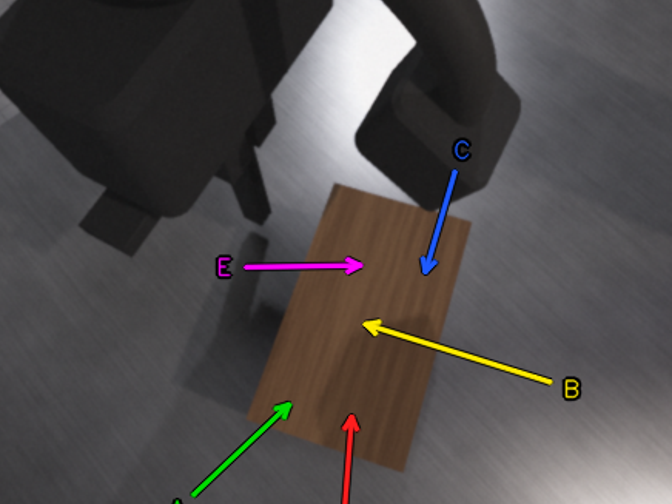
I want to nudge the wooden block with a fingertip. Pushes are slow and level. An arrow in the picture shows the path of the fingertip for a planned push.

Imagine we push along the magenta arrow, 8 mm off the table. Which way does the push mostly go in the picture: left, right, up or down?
right

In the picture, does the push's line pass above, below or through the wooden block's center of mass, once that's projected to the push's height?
Above it

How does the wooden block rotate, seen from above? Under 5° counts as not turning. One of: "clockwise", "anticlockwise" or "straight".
clockwise
